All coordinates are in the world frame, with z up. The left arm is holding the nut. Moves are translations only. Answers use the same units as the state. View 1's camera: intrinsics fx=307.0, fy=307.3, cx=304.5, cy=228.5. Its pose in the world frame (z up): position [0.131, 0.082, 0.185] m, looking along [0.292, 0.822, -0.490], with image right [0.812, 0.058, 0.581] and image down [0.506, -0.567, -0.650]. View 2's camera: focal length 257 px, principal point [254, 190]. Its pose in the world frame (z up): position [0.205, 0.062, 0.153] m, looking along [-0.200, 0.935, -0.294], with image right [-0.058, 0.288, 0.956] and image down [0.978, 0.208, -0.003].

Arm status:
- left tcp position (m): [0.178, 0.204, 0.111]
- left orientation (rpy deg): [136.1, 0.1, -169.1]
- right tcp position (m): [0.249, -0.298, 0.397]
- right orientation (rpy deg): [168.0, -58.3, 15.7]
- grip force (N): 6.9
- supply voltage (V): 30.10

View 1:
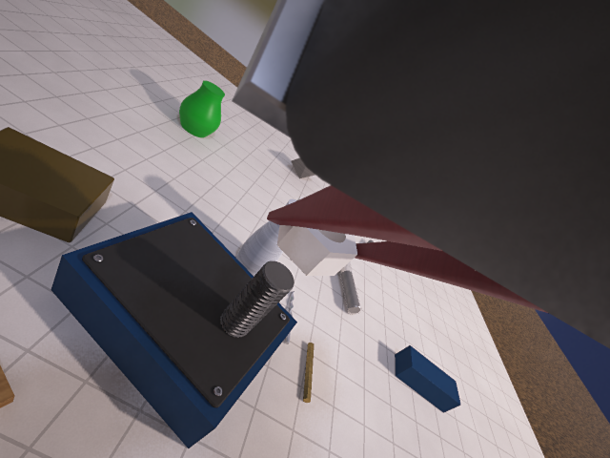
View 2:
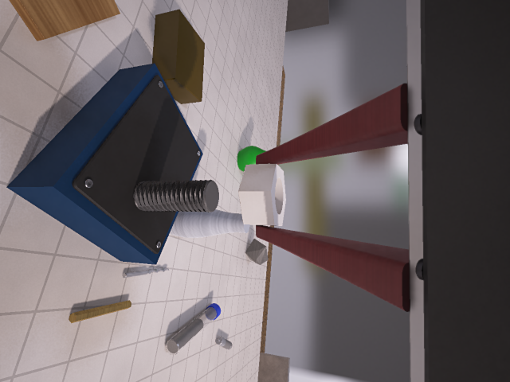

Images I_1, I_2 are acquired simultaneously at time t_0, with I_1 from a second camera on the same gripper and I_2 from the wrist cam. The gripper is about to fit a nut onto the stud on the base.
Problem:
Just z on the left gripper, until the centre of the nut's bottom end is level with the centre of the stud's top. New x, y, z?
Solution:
[0.178, 0.204, 0.087]
